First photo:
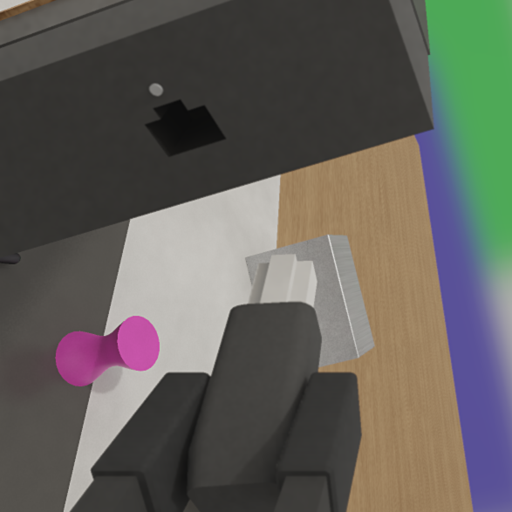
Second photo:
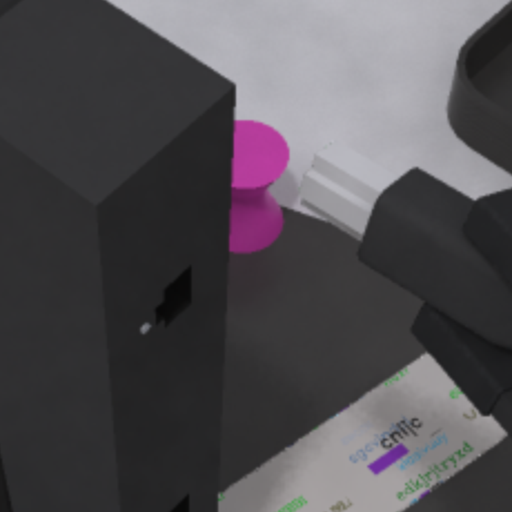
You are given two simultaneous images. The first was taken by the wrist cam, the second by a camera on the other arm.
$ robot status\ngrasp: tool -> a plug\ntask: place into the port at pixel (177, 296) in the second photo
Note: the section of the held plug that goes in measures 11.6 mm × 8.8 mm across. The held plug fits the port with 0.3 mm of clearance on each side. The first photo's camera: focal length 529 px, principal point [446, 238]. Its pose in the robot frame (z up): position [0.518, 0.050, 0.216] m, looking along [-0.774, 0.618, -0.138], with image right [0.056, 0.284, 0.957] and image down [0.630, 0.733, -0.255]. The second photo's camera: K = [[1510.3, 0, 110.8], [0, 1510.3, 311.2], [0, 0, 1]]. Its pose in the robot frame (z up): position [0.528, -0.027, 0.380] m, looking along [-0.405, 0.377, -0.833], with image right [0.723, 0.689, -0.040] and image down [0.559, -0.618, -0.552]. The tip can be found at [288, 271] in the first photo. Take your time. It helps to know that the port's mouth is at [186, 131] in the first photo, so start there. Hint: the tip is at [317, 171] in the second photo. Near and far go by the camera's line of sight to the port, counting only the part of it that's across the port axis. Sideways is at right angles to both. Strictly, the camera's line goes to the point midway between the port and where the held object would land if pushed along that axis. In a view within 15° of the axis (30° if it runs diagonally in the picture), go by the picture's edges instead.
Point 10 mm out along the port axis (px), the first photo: [166, 160]
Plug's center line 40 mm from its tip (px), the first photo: [254, 443]
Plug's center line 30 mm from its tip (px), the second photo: [457, 255]
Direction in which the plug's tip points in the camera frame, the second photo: [-0.76, -0.52, 0.39]
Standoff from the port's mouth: 1.6 mm
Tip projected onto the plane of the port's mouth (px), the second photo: [310, 167]
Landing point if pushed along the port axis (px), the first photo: [289, 266]

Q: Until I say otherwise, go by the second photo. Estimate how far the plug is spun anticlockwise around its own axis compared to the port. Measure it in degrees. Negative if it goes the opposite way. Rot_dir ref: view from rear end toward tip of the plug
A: -17

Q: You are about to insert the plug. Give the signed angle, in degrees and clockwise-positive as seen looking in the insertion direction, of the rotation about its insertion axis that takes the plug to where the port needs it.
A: -17°

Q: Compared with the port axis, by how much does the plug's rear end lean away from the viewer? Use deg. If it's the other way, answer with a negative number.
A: +1

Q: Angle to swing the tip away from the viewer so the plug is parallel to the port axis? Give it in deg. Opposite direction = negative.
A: +1

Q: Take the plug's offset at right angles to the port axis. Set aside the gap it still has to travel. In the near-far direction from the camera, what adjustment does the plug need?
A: Move it nearer the camera.

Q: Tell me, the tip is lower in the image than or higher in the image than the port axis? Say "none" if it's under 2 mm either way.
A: Higher

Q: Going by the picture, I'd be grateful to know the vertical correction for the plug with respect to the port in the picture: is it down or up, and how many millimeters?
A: Down, 32.3 mm

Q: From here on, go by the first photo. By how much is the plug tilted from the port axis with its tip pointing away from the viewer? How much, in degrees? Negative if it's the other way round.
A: -1

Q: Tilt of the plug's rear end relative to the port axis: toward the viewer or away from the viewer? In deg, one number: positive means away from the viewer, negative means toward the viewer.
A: +1
